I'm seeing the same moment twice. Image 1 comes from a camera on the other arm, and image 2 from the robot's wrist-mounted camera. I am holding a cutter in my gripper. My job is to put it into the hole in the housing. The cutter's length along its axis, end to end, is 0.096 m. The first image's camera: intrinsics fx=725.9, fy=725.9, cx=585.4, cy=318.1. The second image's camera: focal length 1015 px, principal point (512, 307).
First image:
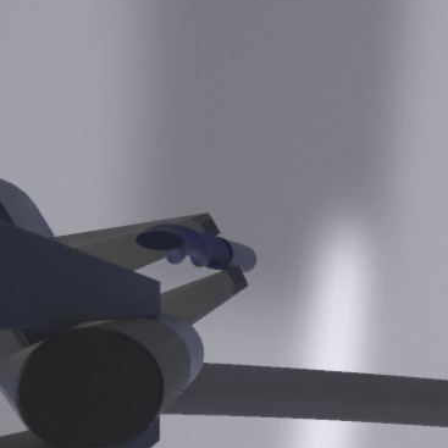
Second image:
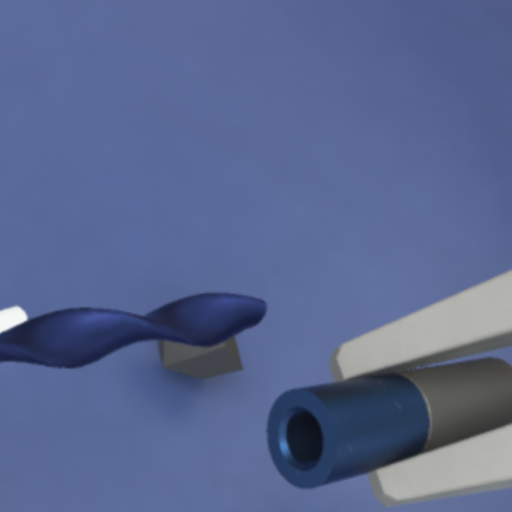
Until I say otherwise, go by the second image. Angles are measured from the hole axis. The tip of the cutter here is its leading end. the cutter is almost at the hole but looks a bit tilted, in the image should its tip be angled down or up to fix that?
its tip should be angled down.
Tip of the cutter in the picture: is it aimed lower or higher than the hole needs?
higher
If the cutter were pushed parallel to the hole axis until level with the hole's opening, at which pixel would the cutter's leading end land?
(257, 313)
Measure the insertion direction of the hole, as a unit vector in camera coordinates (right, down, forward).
[0.58, -0.06, 0.81]
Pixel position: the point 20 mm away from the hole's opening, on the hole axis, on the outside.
(209, 458)
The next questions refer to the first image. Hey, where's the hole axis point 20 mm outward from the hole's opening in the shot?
(170, 346)
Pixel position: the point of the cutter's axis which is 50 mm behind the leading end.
(212, 252)
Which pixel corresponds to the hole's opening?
(157, 354)
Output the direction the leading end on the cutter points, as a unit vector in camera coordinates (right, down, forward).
[0.27, 0.04, -0.96]
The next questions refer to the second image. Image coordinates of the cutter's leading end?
(253, 313)
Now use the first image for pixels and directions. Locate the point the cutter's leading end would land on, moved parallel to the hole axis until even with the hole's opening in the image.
(159, 240)
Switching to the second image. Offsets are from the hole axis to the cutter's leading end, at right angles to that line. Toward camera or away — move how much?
7.0 mm toward the camera.
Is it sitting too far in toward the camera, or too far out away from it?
Too far out away from it
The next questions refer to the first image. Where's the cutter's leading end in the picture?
(160, 240)
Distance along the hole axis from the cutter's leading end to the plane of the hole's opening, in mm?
0.8 mm
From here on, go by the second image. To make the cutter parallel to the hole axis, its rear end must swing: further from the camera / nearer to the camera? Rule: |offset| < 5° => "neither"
nearer
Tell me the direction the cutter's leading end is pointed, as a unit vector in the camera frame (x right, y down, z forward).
[0.66, -0.11, 0.74]
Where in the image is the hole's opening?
(300, 438)
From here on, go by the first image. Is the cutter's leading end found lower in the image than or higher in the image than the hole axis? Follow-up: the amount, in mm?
higher, 24.7 mm
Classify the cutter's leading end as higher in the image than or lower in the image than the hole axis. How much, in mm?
higher, 24.7 mm
